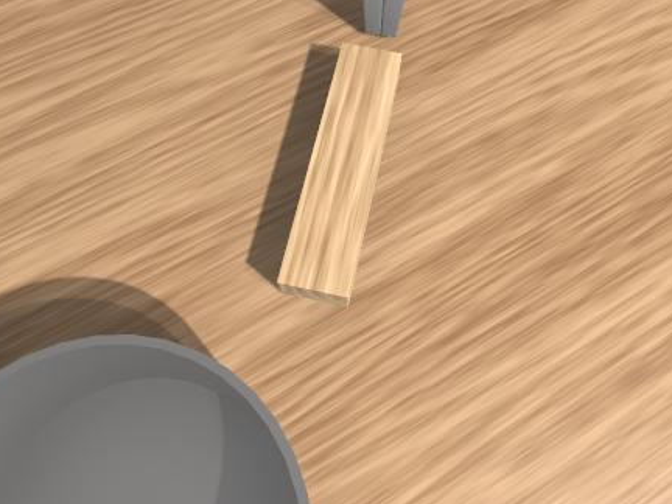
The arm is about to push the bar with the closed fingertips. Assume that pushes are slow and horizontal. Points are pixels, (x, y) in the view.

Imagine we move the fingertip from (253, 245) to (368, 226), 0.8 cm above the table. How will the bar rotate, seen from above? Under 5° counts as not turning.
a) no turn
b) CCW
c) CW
b
